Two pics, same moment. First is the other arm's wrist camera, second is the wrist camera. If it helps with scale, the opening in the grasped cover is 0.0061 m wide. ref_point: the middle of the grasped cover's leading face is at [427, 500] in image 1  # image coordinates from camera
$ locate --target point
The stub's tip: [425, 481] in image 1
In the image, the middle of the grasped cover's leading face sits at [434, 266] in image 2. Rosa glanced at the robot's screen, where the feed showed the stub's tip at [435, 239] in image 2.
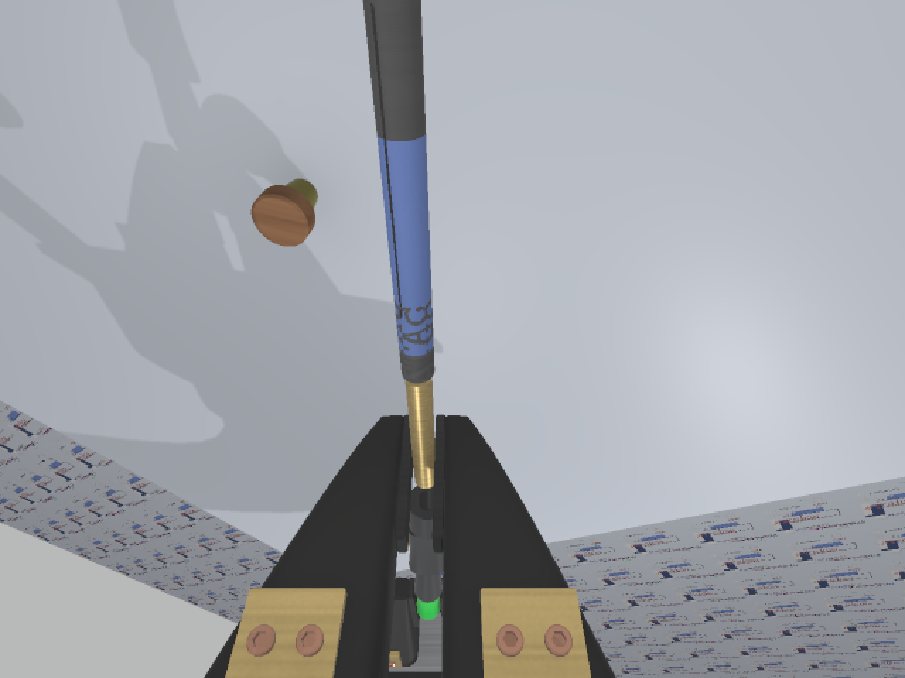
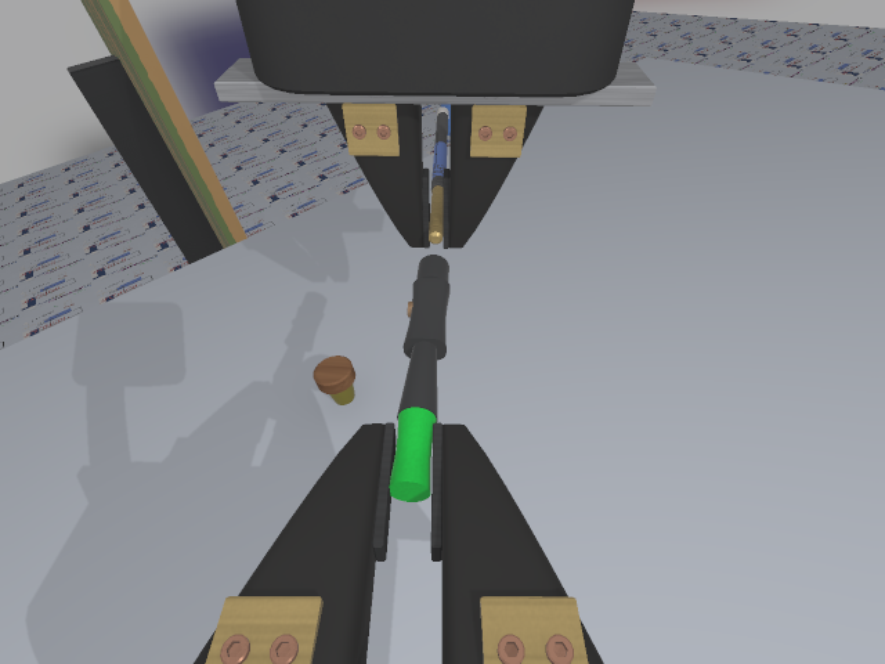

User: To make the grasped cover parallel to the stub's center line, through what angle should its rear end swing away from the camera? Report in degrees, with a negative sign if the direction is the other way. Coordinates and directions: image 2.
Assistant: -1
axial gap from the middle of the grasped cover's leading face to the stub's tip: 14.4 mm

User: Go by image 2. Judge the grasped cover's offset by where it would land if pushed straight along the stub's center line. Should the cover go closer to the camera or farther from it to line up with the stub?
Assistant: Closer

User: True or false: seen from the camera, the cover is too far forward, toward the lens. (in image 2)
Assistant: False

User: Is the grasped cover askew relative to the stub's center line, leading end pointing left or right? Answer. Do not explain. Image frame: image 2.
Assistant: right

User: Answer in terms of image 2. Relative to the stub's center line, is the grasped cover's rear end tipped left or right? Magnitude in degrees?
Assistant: 2° left
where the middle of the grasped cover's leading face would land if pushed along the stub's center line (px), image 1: [425, 472]
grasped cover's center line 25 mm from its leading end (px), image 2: [429, 311]
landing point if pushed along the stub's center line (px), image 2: [435, 245]
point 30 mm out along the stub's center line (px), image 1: [429, 534]
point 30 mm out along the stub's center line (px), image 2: [432, 287]

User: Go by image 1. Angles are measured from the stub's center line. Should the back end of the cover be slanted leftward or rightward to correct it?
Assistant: It should be slanted rightward.

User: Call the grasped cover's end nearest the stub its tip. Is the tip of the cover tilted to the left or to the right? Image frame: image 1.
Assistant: The tip is tilted to the right.
